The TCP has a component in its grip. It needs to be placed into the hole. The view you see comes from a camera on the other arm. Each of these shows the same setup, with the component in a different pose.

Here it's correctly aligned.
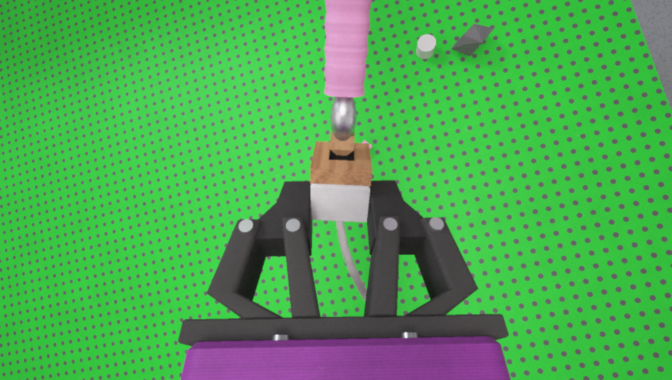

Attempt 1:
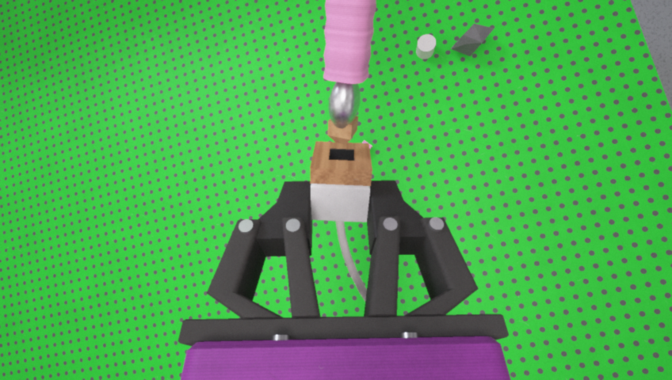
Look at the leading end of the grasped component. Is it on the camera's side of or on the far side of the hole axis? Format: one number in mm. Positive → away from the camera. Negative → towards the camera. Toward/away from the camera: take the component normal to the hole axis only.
0.2

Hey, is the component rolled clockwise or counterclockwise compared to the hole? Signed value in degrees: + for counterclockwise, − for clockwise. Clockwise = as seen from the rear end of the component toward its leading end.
-16

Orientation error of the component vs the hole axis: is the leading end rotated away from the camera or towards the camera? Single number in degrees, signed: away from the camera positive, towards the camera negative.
2

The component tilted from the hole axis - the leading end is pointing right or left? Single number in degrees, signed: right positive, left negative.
-1

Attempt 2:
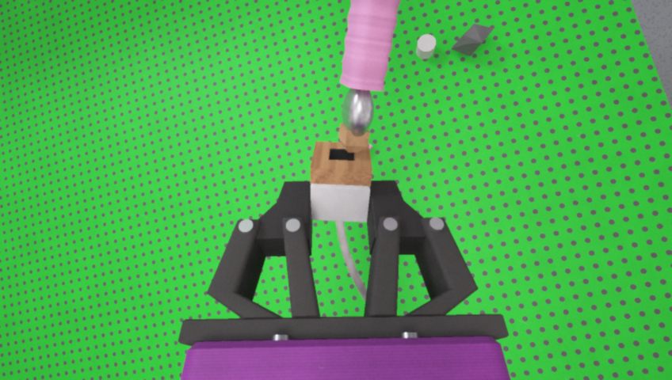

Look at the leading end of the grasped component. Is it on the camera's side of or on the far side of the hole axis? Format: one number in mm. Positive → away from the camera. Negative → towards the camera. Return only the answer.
-0.6

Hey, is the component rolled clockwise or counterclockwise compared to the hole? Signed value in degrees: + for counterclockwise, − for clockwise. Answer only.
18

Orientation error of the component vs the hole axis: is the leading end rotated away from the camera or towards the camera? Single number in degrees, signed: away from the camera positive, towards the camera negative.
-6

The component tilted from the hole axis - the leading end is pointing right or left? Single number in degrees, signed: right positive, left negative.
-5

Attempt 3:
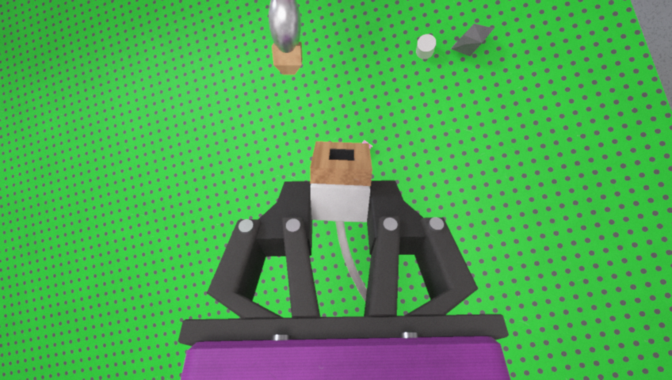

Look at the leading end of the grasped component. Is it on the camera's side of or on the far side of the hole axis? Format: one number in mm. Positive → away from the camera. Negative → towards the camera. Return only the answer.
1.8

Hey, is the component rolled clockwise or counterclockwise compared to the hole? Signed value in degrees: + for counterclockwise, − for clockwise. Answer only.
5

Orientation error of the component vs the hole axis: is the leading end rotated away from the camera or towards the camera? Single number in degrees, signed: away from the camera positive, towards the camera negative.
1

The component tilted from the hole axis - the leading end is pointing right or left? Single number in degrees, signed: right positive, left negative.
1

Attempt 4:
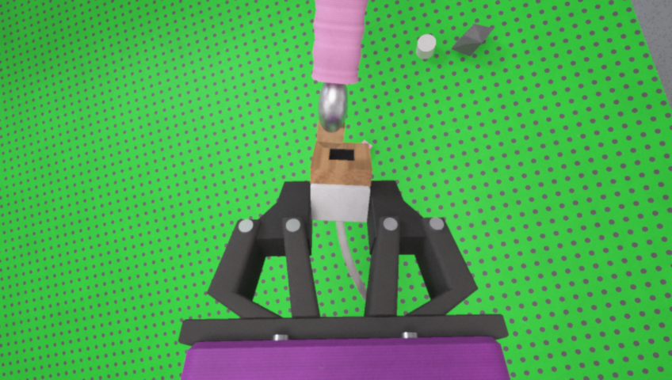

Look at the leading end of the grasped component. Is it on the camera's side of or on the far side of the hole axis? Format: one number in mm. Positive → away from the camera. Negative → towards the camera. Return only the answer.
-8.9

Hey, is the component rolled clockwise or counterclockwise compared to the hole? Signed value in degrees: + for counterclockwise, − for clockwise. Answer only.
1

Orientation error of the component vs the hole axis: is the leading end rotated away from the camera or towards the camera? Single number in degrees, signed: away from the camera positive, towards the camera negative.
4

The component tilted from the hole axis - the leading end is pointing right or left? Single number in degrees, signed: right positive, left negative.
-3

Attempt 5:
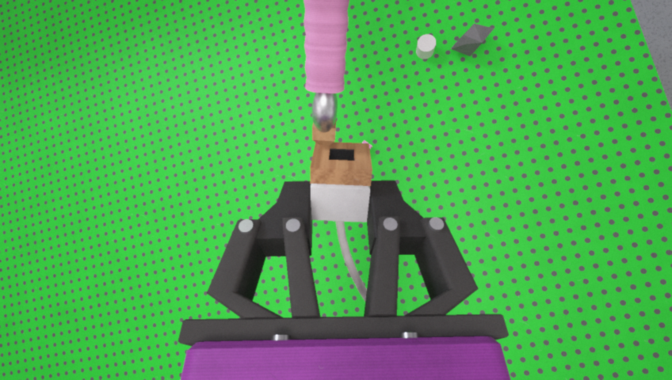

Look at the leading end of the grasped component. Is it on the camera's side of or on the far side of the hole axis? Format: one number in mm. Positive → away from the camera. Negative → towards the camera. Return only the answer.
7.0

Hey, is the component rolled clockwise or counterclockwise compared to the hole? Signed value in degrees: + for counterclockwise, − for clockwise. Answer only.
0

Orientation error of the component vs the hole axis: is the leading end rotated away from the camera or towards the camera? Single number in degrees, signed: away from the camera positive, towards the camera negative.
7

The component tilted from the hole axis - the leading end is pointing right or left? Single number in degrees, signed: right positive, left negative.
-1

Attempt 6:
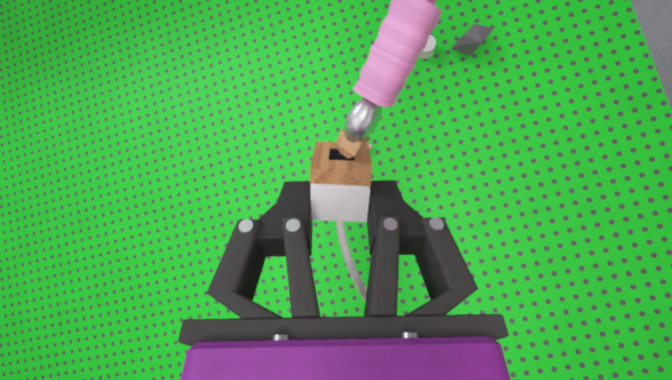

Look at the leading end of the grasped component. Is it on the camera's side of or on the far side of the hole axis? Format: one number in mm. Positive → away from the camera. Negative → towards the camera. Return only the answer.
-2.0

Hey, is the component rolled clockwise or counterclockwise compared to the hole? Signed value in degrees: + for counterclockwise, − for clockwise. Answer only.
-27

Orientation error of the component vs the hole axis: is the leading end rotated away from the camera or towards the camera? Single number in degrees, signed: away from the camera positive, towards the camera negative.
0

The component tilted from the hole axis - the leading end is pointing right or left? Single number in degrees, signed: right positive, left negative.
-21

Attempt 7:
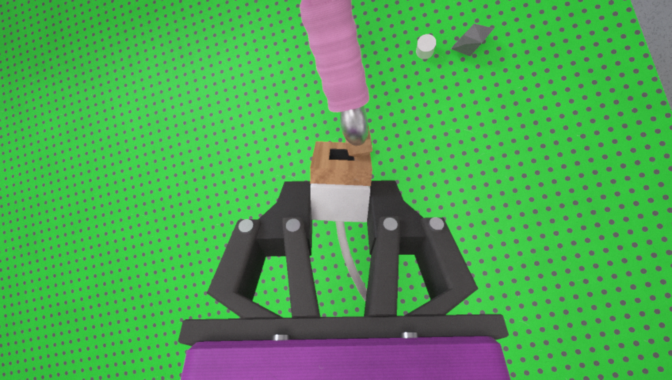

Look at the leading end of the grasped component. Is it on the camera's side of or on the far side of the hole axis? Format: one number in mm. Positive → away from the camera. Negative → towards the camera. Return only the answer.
0.0

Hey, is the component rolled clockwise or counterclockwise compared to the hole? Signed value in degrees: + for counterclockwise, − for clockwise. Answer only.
0

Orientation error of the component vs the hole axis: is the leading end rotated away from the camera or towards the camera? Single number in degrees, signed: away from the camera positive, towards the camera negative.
13

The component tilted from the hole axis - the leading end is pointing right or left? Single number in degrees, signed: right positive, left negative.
15
